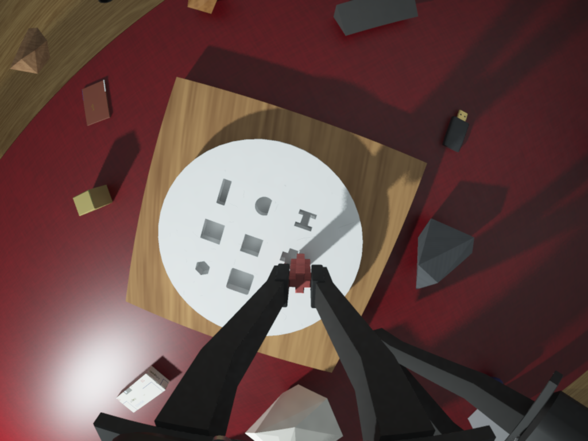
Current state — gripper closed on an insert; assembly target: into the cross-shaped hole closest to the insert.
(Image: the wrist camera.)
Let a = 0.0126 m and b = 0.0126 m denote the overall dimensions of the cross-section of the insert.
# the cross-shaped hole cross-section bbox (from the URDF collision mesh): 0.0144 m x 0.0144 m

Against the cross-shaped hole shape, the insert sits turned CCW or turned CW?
CCW
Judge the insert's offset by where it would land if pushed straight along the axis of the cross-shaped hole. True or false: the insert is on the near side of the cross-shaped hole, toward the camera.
False
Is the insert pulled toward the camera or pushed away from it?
pushed
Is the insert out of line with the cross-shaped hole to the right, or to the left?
right
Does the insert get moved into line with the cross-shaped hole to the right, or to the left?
left
